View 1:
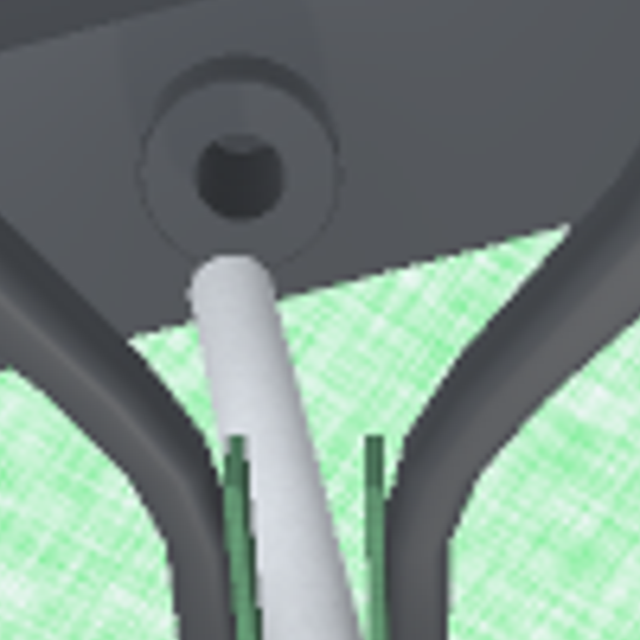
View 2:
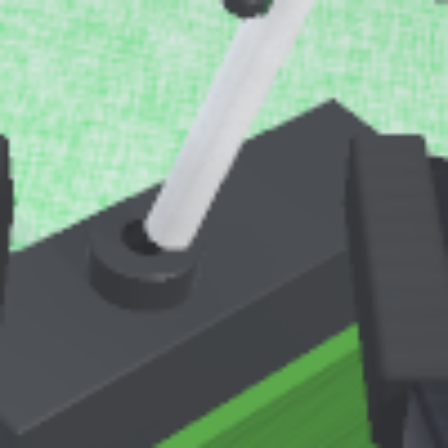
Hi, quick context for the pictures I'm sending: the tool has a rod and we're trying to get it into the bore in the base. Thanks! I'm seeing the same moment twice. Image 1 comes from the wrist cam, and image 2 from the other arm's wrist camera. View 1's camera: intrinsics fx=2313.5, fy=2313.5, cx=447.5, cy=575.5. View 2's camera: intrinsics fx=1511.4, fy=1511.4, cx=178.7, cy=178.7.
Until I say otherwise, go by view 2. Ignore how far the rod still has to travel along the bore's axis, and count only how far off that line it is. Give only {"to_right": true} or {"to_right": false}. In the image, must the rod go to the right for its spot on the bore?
{"to_right": false}

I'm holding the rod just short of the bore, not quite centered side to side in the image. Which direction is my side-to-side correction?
Leftward.

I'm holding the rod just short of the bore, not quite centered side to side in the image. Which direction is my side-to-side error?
Rightward.

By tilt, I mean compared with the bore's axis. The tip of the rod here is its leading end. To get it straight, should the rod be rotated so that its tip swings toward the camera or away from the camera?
Toward the camera

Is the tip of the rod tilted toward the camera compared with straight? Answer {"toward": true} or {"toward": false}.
{"toward": false}

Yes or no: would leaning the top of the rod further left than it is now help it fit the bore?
yes

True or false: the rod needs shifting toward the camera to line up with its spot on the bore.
False

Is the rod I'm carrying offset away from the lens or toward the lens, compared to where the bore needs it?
It's offset toward the lens.
